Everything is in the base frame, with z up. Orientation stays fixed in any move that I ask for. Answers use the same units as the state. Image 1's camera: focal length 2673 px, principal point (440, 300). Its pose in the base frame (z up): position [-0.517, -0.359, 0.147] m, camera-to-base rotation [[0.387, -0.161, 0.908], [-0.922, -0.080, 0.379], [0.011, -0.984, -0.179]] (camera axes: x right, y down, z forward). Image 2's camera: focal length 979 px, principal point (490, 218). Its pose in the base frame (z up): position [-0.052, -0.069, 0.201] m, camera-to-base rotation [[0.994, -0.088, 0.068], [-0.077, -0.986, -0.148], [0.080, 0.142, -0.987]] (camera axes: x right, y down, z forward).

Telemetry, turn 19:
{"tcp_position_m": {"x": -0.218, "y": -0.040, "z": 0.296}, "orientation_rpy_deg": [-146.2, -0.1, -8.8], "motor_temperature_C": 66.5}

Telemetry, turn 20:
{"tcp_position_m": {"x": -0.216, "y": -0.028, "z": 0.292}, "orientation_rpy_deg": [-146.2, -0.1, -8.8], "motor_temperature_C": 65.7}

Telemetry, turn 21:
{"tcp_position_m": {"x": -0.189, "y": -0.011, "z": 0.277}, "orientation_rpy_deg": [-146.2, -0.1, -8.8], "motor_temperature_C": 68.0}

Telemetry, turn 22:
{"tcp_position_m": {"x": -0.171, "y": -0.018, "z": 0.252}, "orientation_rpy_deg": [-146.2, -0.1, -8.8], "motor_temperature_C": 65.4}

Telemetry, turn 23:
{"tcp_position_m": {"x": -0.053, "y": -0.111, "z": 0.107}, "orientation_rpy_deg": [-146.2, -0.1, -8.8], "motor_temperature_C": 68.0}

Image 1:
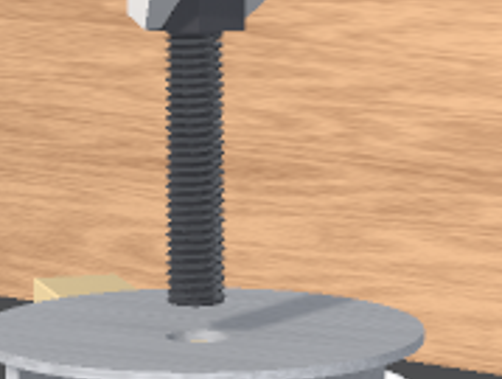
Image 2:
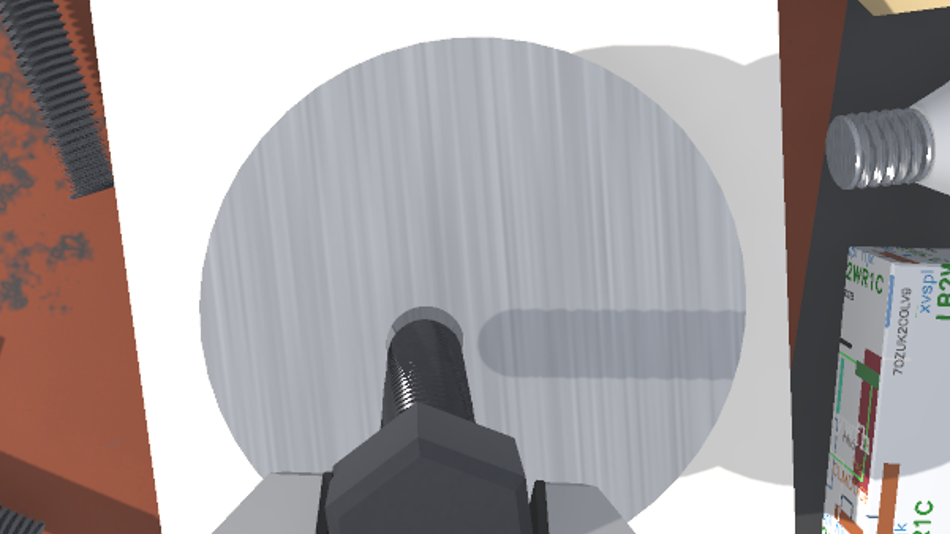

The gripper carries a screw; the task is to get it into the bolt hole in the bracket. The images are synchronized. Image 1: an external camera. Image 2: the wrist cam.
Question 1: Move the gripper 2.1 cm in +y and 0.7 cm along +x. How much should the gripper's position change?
{"x": 0.007, "y": 0.021, "z": 0.000}
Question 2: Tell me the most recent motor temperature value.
68.0 C
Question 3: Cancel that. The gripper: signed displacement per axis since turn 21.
{"x": 0.136, "y": -0.100, "z": -0.170}
